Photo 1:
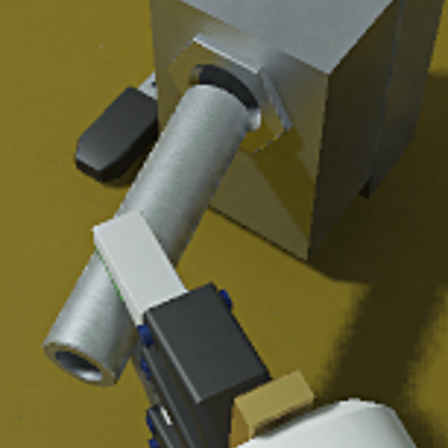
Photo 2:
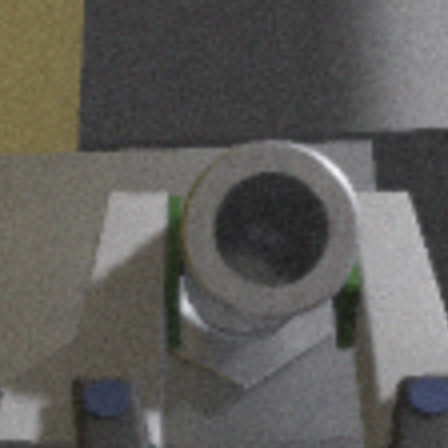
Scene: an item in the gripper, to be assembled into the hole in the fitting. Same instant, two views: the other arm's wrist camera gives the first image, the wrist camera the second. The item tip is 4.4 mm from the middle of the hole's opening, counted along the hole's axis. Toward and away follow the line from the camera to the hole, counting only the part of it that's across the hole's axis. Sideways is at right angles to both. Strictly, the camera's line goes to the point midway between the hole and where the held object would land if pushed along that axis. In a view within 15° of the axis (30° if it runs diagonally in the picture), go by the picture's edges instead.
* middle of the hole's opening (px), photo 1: (224, 98)
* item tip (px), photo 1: (217, 110)
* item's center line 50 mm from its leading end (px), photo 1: (130, 269)
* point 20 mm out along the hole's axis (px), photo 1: (177, 150)
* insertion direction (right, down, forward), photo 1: [0.56, -0.69, 0.45]
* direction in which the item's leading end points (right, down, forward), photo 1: [0.38, -0.78, 0.50]
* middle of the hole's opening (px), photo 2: (239, 278)
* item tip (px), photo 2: (241, 276)
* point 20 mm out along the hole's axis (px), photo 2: (243, 243)
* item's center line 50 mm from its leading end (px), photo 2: (257, 250)
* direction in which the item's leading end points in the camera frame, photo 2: [0.03, 0.28, 0.96]
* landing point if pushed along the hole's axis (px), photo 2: (240, 283)
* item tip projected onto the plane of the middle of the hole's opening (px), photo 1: (227, 99)
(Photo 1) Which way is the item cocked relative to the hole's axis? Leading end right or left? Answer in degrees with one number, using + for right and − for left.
-11
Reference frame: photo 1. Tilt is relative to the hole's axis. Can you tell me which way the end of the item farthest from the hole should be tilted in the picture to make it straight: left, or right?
Left
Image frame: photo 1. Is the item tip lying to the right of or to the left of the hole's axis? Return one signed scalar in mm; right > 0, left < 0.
+0.7
